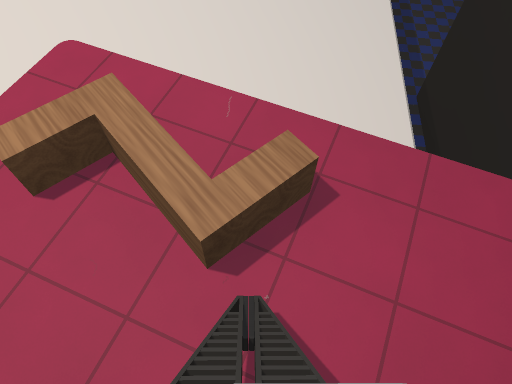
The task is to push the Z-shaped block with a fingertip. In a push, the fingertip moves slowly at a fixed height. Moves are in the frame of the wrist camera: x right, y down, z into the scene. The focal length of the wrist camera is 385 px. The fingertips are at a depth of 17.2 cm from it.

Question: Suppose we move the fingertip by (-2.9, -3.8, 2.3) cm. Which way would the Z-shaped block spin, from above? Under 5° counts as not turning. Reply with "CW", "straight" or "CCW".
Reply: straight
